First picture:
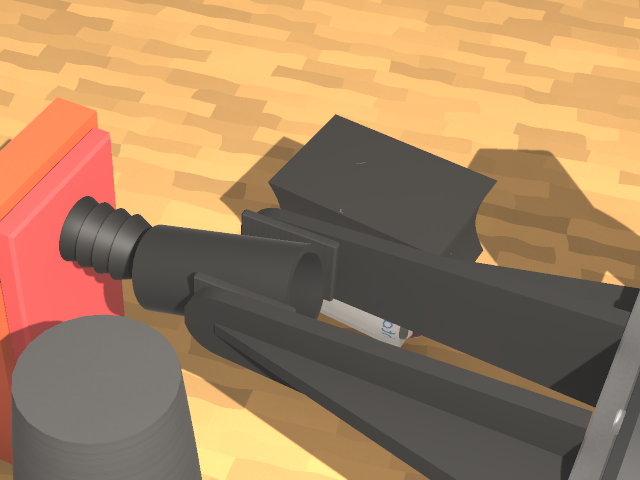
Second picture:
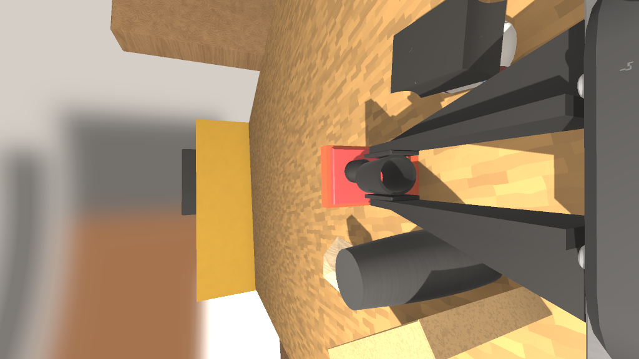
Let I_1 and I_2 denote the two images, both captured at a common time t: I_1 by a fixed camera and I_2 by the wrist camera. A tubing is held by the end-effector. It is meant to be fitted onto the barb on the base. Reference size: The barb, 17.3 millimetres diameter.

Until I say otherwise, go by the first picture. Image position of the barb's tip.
(142, 252)
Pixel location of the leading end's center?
(155, 267)
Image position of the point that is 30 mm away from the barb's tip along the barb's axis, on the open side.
(251, 293)
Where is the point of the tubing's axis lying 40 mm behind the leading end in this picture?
(304, 289)
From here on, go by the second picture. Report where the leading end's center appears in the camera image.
(370, 177)
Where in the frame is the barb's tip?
(367, 170)
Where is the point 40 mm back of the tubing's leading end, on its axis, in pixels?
(396, 174)
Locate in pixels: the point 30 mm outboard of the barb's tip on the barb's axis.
(395, 169)
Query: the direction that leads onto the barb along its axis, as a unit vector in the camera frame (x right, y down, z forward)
[-0.38, -0.01, 0.93]
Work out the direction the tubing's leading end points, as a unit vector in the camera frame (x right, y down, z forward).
[-0.14, 0.03, 0.99]
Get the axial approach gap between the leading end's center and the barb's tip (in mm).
6.5 mm
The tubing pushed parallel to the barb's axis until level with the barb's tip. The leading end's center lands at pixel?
(365, 177)
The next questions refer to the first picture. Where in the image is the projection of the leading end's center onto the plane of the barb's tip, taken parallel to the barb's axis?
(132, 258)
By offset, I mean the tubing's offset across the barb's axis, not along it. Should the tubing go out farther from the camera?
Yes
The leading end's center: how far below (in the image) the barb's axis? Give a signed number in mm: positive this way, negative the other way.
2.2
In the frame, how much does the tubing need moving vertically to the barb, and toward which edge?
2.2 mm, toward the top edge
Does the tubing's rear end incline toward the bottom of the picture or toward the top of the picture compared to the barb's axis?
up
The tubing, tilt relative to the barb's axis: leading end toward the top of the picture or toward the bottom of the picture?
down
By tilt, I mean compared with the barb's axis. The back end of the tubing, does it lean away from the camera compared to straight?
No
